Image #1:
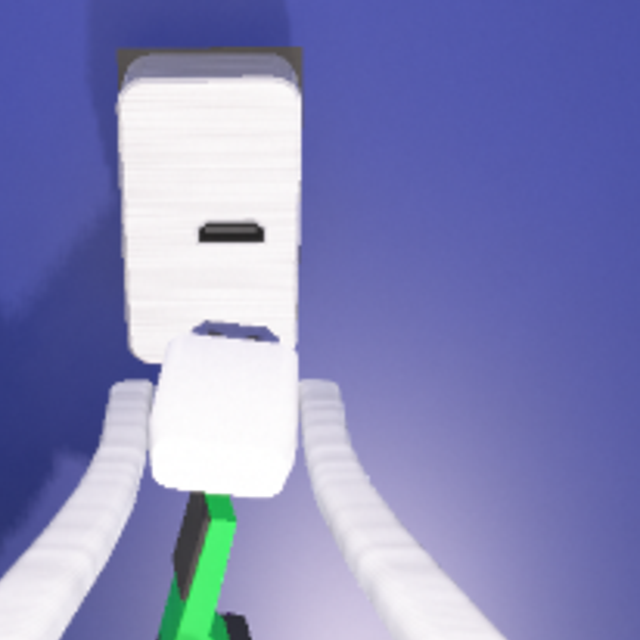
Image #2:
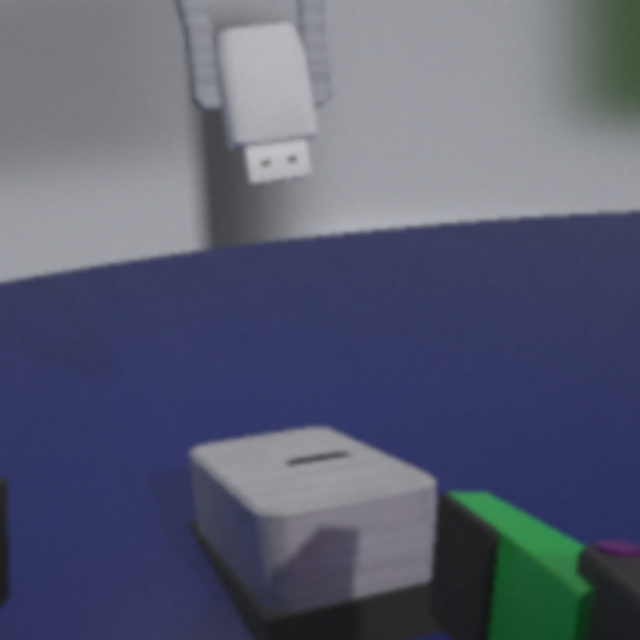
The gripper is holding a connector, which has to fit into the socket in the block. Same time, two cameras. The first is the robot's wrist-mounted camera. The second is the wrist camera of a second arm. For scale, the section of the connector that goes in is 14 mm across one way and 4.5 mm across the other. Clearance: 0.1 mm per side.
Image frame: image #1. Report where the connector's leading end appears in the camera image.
(235, 335)
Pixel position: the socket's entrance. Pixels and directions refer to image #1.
(231, 231)
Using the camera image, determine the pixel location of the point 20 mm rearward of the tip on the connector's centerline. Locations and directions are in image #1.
(226, 403)
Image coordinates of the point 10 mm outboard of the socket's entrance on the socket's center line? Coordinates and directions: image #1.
(231, 250)
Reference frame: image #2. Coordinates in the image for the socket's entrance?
(317, 458)
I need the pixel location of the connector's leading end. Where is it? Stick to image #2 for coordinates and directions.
(279, 180)
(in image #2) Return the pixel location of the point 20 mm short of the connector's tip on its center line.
(265, 95)
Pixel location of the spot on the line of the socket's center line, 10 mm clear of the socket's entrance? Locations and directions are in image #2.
(313, 415)
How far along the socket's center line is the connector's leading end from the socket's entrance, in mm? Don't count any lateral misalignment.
63 mm
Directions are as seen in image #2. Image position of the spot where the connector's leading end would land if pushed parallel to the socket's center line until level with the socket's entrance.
(304, 450)
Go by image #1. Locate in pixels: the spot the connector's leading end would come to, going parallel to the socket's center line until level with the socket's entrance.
(232, 191)
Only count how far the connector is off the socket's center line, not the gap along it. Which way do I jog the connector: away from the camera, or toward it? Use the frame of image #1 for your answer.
away
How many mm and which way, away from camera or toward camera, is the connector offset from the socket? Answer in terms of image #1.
9 mm toward the camera.
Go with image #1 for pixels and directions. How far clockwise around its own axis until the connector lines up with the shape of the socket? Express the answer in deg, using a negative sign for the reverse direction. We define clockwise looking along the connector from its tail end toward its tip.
-5
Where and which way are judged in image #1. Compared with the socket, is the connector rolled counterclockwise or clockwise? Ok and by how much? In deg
5 deg clockwise
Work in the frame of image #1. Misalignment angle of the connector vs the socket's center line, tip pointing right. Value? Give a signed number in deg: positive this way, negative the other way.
4
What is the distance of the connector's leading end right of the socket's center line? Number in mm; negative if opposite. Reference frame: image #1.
0
